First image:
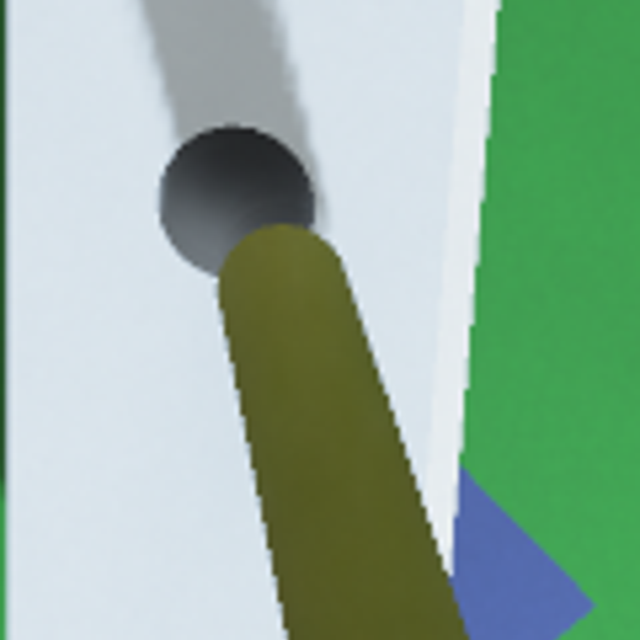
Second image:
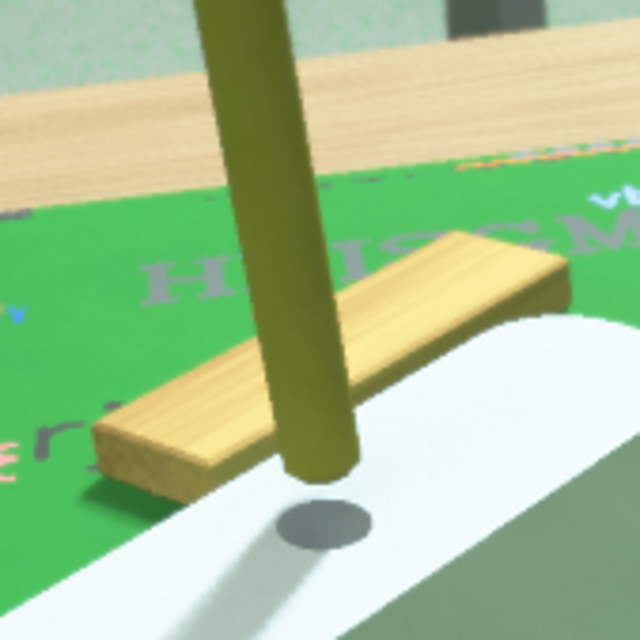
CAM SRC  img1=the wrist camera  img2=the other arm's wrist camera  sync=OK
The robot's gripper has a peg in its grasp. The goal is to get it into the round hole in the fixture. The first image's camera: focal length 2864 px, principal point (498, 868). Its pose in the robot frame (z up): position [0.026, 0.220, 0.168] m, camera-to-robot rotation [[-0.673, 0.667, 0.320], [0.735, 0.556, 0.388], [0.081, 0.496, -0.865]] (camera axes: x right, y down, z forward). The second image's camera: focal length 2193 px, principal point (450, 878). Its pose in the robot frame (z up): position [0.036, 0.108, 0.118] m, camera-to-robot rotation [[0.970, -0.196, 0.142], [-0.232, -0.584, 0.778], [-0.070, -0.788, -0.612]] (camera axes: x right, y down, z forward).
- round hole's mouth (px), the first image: (236, 204)
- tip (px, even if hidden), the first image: (281, 282)
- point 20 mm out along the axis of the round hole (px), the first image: (199, 359)
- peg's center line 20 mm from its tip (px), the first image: (324, 445)
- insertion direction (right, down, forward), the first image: [-0.01, -0.49, 0.87]
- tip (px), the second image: (324, 472)
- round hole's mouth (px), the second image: (324, 524)
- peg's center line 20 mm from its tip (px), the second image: (274, 195)
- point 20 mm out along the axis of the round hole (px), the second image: (308, 254)
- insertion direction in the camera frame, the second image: [0.01, 0.76, 0.65]
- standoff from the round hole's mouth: 2.1 mm
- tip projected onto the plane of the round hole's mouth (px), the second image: (326, 498)
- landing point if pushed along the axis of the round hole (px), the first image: (283, 267)

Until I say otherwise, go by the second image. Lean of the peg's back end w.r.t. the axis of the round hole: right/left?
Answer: left

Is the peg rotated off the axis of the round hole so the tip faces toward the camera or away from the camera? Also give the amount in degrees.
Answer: 5° toward

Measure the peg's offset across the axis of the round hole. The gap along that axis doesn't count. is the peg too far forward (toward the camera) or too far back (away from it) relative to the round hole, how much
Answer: too far back, 3.4 mm
